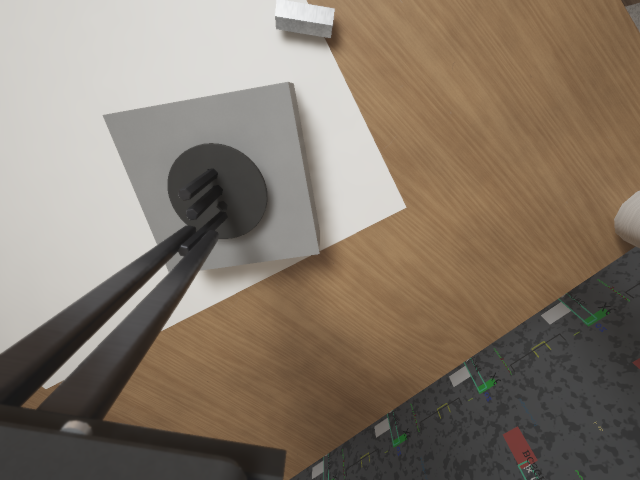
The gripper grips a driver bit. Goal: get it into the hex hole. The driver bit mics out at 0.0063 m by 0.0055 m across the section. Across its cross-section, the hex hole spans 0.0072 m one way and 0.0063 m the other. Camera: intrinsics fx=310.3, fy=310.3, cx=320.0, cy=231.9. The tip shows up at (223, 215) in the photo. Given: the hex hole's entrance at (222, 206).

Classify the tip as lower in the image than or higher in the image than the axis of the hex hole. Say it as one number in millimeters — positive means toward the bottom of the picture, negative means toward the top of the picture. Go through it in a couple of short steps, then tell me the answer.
Tip at (223, 215), hex hole at (222, 206)
Gap along the axis ≈ 7.9 mm
Pushed straight in, it lands at (226, 210)
Its miss has a component of 4.9 px toward the bottom of the picture
Scale that way ≈ 1.54 px/mm
Offset = 4.9 / 1.54 = 3.2 mm
Answer: 3.2
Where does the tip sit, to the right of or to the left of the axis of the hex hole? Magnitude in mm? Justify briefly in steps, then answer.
Tip at (223, 215), hex hole at (222, 206)
Gap along the axis ≈ 7.9 mm
Pushed straight in, it lands at (226, 210)
Its miss has a component of 3.9 px to the right
Scale that way ≈ 1.62 px/mm
Offset = 3.9 / 1.62 = 2.4 mm
Answer: 2.4 mm right
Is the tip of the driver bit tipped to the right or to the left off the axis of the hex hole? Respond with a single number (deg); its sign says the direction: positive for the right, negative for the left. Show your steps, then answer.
Tip at (223, 215)
30 mm back along its center line: (201, 235)
If it were straight, that would be at (205, 237)
The difference has a component of 4.5 px to the left
At about 1.97 px/mm, that's 4.5 / 1.97 = 2.3 mm
Its tail end leans asin(2.3 / 30) = 4° that way, so its tip points to the right
Answer: 4
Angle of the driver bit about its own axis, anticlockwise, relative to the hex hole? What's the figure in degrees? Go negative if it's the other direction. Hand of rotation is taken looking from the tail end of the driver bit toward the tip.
-22
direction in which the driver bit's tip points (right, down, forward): [0.08, -0.39, 0.92]
